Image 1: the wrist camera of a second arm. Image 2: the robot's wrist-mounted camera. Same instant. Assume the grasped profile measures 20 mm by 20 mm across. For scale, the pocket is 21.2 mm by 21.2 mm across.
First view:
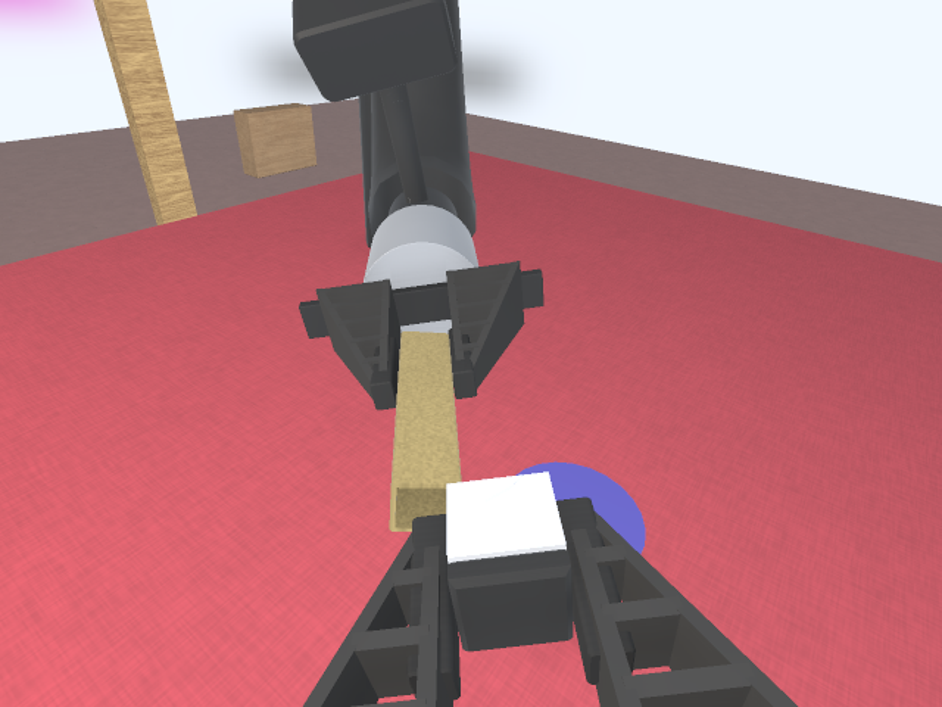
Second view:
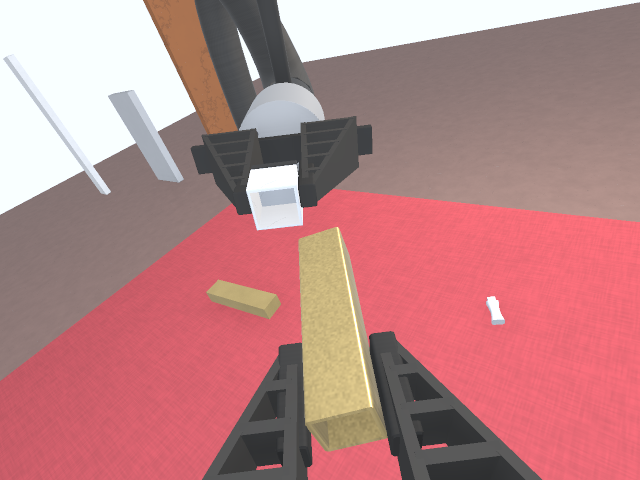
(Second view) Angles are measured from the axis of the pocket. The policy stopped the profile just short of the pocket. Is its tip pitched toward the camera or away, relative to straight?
Its tip is pitched away from the camera.
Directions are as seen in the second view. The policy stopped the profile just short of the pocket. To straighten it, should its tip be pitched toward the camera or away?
Its tip should be pitched toward the camera.
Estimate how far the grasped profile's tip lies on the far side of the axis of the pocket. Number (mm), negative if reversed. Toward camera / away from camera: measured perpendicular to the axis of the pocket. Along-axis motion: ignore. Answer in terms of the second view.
10.8
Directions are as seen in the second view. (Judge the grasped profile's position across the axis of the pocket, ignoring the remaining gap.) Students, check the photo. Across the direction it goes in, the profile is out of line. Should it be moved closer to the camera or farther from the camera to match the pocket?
Closer
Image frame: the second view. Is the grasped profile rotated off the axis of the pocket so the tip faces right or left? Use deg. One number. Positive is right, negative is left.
-1.4
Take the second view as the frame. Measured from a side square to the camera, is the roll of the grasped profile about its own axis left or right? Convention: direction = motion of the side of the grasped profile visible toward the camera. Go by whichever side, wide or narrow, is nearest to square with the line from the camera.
left
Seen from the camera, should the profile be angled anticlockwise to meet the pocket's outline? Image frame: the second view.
No
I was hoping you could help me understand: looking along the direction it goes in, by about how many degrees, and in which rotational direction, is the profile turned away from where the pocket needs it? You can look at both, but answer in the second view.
12.7° counterclockwise
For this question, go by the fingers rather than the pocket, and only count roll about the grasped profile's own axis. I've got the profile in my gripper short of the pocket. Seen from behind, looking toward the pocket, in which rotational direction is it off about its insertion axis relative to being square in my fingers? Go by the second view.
Counter-clockwise
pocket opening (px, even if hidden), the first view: x=501, y=512
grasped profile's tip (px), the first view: x=425, y=509
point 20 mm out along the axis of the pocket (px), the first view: x=494, y=457
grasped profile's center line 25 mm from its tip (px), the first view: x=424, y=449
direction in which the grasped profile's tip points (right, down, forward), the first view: [0.08, 0.53, -0.84]
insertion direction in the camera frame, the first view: [0.05, 0.51, -0.86]
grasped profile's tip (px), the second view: x=324, y=248
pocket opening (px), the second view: x=275, y=208
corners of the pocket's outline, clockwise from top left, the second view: x=249, y=193, x=293, y=187, x=300, y=223, x=259, y=228
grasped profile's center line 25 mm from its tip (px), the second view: x=329, y=285
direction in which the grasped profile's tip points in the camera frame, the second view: [-0.07, -0.60, 0.80]
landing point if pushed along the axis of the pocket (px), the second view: x=322, y=226
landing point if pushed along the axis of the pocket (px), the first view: x=423, y=560
